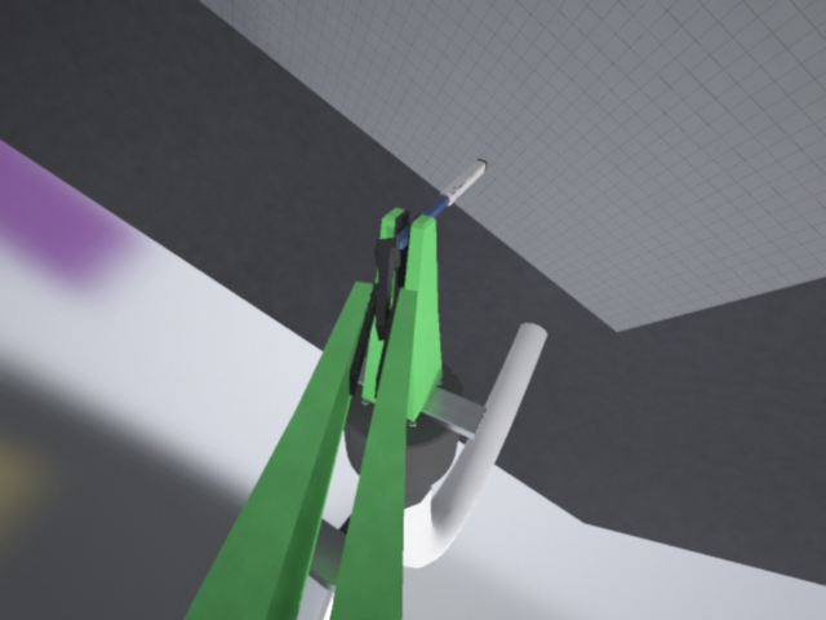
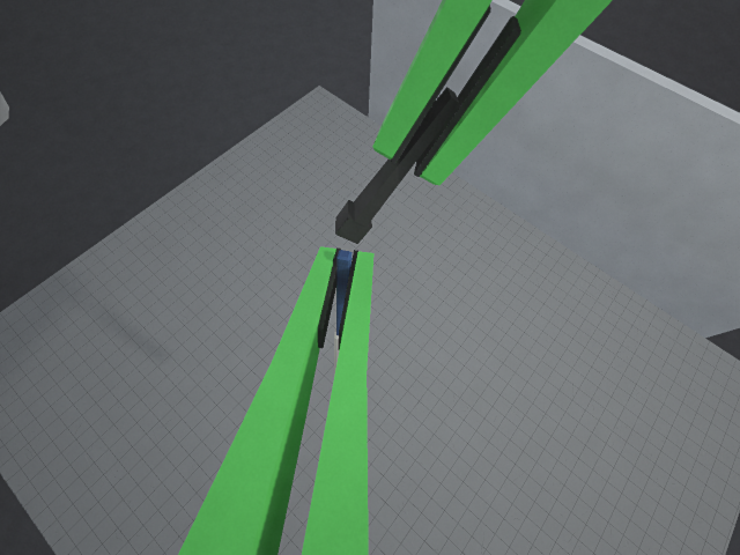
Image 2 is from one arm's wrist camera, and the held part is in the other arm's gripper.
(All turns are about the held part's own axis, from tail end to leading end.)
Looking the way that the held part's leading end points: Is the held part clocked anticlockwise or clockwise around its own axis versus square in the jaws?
Anticlockwise
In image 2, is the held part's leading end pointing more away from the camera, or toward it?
Away
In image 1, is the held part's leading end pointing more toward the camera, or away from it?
Away
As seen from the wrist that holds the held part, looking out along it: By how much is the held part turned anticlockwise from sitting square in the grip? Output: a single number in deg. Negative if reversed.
13
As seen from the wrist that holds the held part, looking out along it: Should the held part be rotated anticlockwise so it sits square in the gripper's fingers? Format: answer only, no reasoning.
No
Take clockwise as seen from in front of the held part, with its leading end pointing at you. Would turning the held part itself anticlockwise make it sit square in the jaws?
Yes
